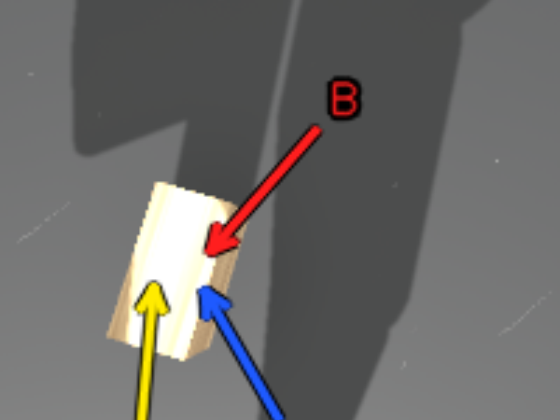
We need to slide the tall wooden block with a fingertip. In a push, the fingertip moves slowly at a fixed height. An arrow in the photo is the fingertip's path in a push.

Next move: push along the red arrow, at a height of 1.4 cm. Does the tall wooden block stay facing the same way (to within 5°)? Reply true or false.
true
